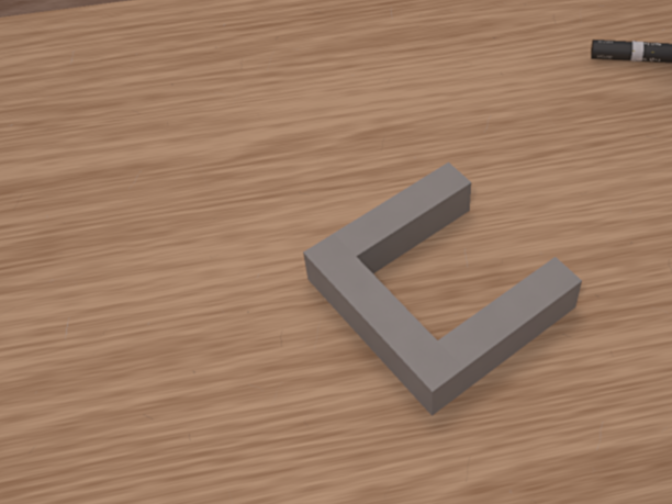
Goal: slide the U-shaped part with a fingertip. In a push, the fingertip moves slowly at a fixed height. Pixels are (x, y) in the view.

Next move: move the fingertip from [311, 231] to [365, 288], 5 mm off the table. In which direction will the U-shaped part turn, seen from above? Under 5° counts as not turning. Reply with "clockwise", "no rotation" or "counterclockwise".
counterclockwise
